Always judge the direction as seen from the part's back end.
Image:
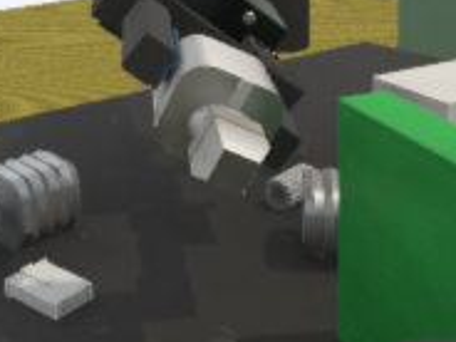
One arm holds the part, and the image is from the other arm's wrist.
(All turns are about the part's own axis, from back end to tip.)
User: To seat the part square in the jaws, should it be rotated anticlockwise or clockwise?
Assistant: anticlockwise
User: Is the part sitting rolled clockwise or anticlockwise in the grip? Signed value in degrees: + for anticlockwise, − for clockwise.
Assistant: -11
